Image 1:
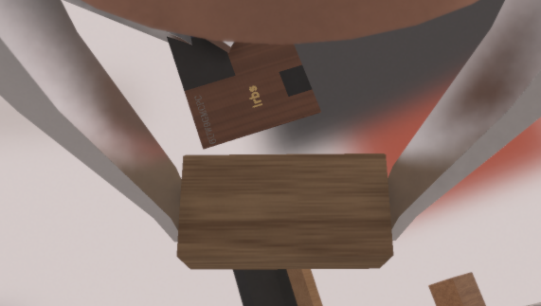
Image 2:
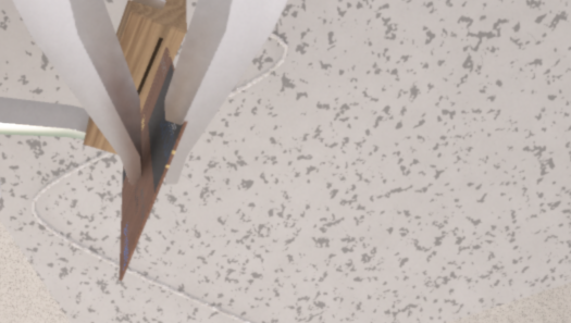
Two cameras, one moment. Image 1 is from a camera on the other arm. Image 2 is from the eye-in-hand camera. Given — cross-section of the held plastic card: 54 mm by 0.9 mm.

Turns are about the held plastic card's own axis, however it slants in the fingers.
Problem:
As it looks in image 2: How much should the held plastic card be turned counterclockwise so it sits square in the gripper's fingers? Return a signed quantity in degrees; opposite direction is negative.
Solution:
21
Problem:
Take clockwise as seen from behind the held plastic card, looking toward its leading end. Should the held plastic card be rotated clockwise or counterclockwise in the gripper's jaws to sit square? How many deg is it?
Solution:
Counterclockwise, 21°
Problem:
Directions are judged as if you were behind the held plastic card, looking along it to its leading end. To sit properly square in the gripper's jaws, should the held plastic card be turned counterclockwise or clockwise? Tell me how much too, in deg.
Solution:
Counterclockwise, 21°
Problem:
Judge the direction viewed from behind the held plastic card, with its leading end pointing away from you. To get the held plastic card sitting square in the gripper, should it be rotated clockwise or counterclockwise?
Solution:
Counterclockwise
